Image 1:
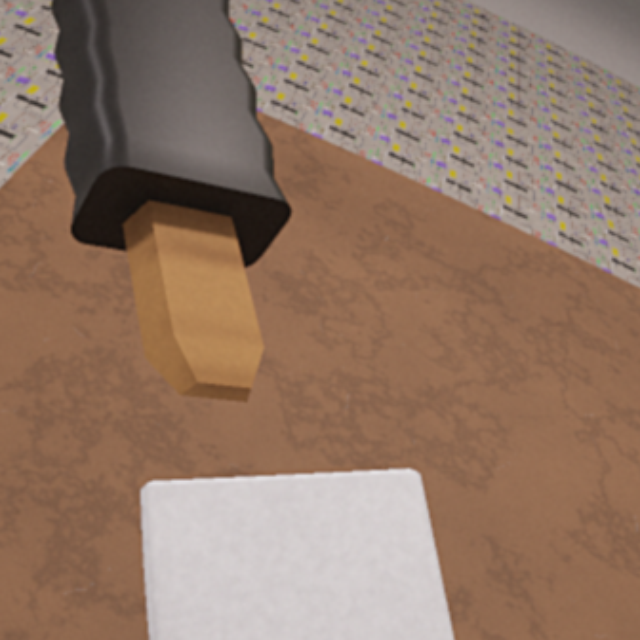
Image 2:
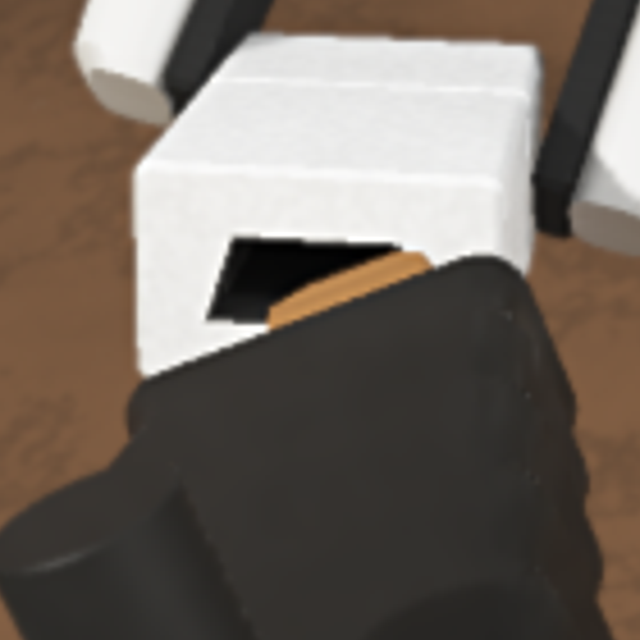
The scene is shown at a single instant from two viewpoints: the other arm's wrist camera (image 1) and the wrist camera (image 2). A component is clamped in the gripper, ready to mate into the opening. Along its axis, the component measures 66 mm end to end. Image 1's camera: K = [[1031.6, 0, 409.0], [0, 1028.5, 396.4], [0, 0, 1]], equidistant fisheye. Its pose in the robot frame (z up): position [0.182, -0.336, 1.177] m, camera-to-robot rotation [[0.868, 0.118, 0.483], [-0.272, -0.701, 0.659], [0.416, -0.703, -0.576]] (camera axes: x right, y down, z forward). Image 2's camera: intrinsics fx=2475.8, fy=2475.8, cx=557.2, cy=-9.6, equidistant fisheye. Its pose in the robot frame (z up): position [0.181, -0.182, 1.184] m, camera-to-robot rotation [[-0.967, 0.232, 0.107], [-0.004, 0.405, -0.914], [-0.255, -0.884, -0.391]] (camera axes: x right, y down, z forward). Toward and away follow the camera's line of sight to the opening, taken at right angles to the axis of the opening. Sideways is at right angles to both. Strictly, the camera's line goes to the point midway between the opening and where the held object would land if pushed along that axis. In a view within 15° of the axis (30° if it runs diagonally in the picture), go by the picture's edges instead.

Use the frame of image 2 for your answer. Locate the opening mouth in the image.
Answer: [316, 284]
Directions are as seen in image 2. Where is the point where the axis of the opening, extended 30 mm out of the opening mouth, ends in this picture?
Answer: [201, 518]
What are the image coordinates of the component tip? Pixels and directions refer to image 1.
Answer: [219, 392]
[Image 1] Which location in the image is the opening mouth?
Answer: [275, 513]
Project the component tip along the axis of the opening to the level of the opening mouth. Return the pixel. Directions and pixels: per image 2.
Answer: [383, 232]
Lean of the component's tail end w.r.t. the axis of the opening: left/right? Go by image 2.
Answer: right
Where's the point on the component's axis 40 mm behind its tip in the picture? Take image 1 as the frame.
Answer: [149, 48]
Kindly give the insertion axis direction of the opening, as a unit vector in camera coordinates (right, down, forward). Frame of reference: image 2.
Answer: [0.06, -0.20, 0.98]
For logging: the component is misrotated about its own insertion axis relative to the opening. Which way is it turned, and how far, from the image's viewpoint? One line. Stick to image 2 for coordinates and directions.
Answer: counterclockwise 23 degrees
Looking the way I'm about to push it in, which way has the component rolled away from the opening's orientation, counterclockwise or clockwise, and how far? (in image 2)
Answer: Counterclockwise, 23°.
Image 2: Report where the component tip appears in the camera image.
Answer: [360, 285]
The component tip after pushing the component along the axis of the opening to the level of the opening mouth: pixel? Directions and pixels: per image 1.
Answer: [229, 496]
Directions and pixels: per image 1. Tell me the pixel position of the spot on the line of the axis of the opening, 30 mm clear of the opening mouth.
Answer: [240, 204]
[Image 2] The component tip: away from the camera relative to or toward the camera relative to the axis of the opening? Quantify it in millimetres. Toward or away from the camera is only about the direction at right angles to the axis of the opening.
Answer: toward, 4.1 mm
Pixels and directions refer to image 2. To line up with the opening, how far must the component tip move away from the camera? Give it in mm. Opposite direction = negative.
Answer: 4.1
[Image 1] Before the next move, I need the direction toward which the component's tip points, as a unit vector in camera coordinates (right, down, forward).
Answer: [0.28, 0.83, -0.48]
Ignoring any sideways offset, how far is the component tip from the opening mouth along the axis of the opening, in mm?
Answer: 8.6 mm
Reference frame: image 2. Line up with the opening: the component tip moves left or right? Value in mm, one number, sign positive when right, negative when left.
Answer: -2.0
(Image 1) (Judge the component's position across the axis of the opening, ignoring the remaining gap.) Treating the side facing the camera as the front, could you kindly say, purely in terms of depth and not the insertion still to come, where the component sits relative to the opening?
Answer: In front of it
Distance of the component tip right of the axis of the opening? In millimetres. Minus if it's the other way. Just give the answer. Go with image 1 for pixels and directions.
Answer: -3.0
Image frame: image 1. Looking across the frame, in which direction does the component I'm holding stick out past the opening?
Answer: To the left.
